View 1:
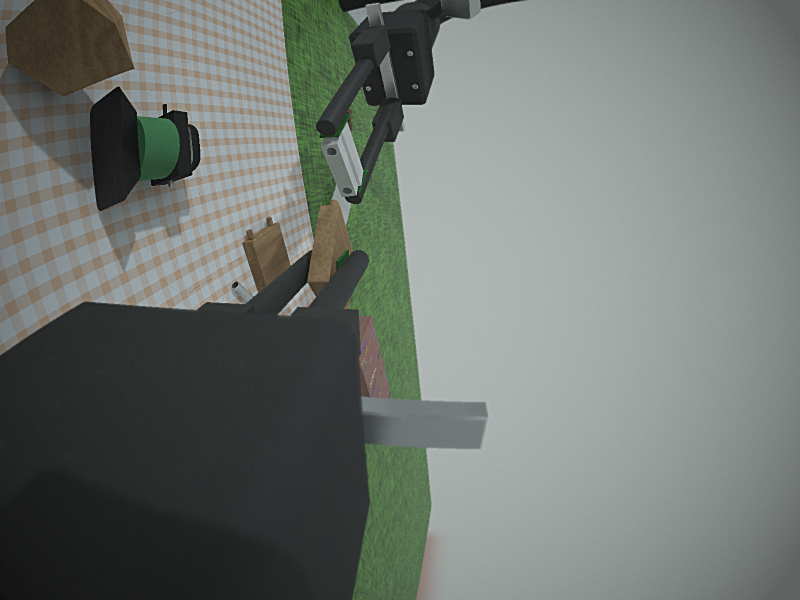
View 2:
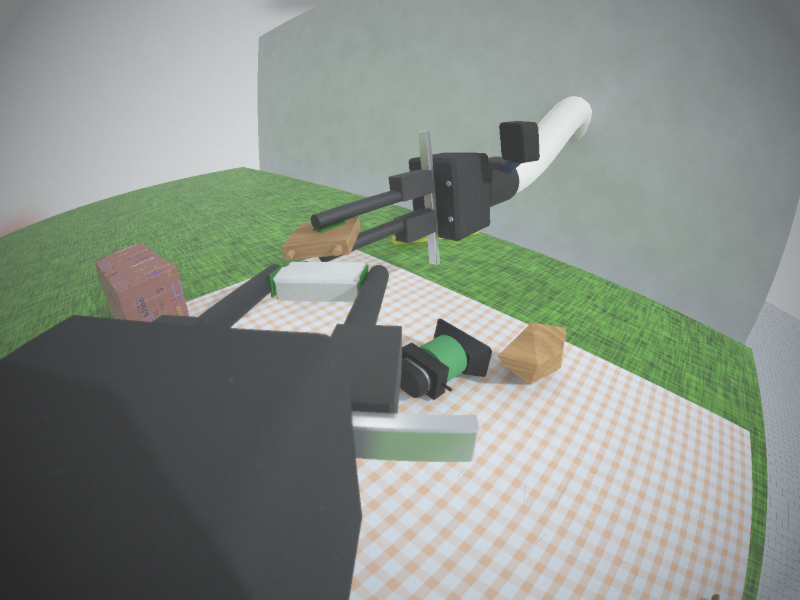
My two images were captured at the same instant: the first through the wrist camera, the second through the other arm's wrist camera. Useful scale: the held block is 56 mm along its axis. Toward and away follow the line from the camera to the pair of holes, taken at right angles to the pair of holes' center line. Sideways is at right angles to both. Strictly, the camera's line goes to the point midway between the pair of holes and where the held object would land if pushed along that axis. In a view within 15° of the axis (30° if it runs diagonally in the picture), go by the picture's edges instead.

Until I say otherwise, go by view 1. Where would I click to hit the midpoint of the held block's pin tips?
(339, 220)
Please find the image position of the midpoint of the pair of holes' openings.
(339, 172)
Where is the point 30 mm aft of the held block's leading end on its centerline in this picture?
(334, 262)
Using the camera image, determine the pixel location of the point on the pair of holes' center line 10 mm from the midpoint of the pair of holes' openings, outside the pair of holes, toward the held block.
(337, 183)
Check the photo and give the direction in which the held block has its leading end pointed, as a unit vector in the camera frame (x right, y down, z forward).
[0.01, -0.90, 0.44]
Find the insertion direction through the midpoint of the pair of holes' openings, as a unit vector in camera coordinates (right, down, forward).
[0.04, -0.90, 0.44]
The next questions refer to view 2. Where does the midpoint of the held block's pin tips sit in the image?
(311, 255)
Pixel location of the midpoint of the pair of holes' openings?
(327, 269)
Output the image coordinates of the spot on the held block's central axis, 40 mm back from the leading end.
(325, 233)
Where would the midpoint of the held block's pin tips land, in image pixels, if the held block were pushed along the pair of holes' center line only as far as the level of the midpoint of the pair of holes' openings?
(300, 271)
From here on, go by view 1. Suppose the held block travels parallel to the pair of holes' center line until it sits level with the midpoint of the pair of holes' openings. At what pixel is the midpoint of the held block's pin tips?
(345, 191)
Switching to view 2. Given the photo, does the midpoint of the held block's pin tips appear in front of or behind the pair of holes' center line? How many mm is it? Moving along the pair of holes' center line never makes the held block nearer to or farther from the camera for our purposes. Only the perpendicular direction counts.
behind, 10.8 mm
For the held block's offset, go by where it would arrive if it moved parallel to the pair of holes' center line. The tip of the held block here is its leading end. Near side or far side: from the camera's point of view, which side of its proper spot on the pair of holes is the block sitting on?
Far side
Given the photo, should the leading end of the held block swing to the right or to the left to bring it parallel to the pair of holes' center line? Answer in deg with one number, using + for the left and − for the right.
1
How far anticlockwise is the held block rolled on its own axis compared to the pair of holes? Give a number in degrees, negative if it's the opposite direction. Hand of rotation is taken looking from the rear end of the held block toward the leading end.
-6
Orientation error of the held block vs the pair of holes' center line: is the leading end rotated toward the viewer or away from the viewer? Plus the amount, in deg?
away, 2°
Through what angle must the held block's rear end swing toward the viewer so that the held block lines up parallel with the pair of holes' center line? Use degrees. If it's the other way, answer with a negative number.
-2
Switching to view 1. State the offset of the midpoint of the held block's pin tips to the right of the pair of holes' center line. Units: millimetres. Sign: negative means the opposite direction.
6.0
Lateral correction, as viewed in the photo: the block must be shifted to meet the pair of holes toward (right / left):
Left
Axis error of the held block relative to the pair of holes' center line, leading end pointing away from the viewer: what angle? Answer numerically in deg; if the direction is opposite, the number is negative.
1
